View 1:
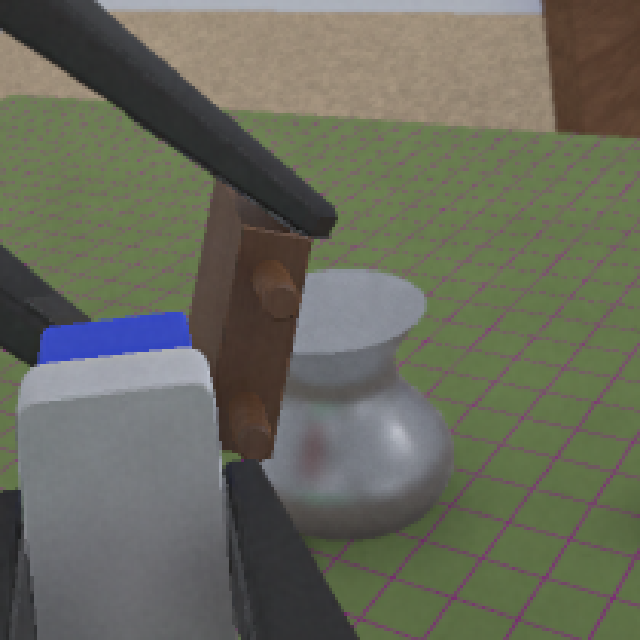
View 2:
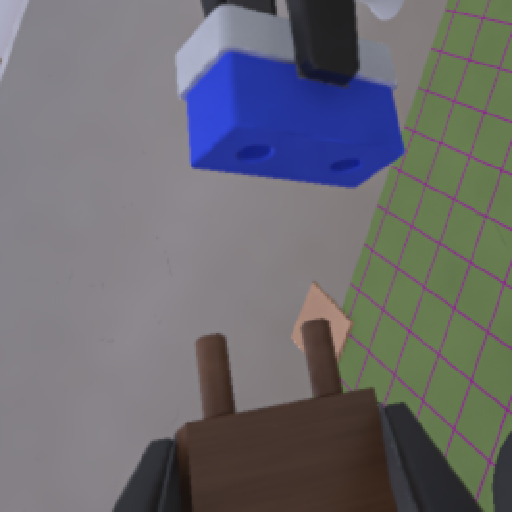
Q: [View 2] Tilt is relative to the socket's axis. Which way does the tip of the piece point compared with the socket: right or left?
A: Left
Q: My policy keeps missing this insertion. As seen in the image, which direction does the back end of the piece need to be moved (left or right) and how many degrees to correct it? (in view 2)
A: Left, 3 degrees
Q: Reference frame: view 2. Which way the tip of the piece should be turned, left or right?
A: It should be turned to the right.
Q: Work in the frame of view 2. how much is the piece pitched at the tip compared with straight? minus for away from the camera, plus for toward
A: +2°
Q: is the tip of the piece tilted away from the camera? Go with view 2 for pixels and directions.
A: no
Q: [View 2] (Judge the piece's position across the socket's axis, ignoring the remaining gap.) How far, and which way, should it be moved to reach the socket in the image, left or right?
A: 11.7 mm right
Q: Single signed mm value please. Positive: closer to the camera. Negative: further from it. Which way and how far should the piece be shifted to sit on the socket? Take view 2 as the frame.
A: 18.7
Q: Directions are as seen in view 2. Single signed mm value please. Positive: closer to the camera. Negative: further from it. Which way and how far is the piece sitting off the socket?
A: -18.7
